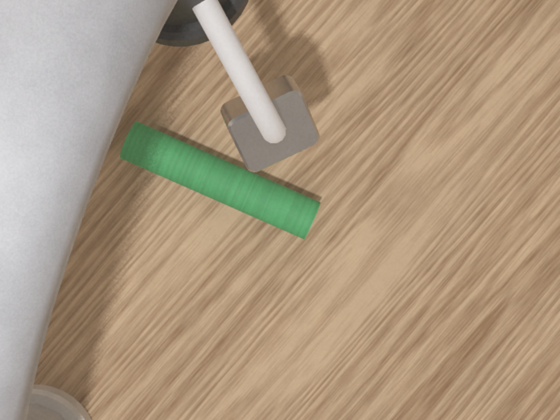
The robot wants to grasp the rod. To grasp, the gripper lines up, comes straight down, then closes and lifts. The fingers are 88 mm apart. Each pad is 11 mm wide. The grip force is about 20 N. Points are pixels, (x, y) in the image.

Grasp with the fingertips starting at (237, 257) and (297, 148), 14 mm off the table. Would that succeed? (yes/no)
yes
